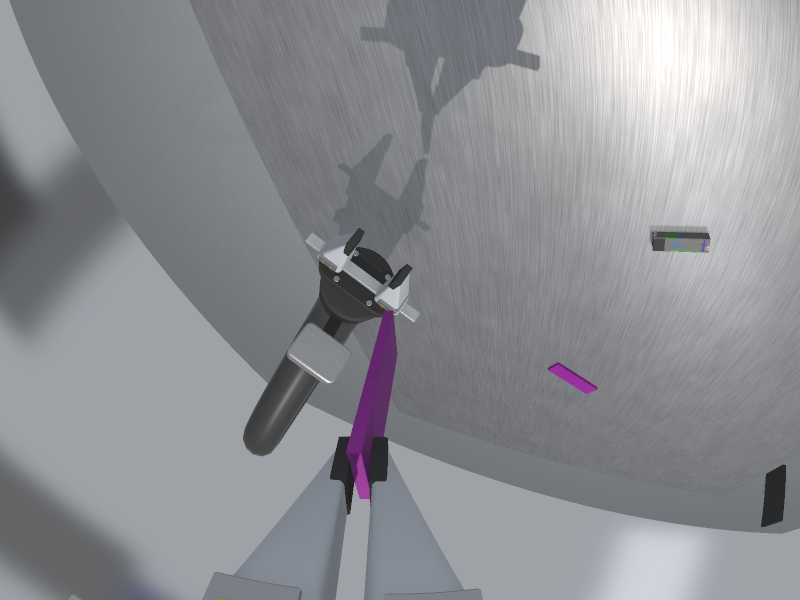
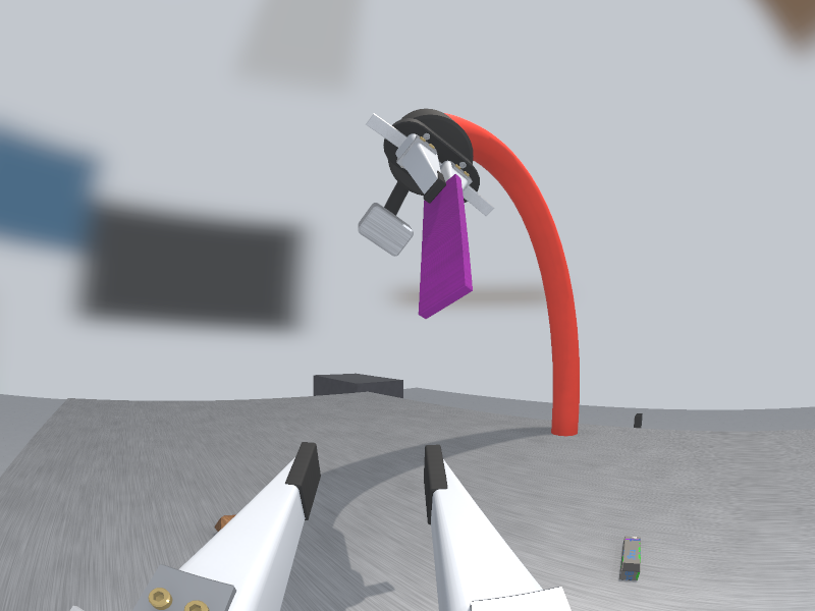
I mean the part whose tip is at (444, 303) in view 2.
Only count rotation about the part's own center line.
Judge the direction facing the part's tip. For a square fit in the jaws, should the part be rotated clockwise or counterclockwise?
counterclockwise
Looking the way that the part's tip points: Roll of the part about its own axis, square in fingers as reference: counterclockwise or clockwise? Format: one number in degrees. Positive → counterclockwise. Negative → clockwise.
5
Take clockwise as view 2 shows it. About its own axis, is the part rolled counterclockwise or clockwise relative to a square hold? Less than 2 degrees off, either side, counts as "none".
clockwise
